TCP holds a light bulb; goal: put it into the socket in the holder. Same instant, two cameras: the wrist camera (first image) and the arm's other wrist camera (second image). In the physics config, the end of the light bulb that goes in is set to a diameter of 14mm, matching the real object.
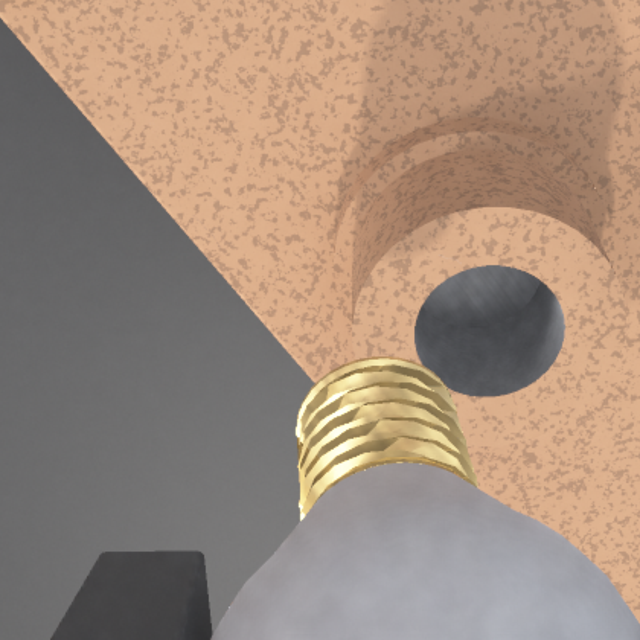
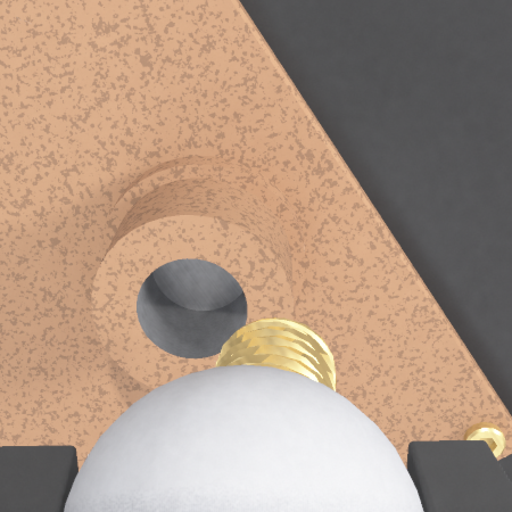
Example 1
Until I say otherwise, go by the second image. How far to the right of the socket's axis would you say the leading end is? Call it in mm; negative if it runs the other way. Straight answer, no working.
11.2

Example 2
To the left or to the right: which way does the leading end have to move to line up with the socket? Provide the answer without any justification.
left

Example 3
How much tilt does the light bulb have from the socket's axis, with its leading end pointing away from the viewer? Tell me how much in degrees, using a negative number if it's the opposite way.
3

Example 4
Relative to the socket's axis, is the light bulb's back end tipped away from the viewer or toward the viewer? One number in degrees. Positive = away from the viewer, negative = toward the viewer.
-3

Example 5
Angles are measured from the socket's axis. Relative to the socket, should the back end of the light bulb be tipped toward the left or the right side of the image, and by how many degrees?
Toward the right side, 5 degrees
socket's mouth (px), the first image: (489, 333)
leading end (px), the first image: (376, 419)
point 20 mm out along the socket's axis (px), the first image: (516, 457)
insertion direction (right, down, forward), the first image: [-0.05, -0.42, 0.91]
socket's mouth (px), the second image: (191, 309)
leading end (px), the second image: (277, 370)
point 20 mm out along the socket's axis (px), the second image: (174, 393)
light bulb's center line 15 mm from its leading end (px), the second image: (264, 440)
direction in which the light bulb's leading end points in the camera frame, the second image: [0.13, -0.27, 0.95]
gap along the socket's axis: 14.3 mm
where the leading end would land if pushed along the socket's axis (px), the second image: (277, 312)
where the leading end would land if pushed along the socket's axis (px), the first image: (373, 334)
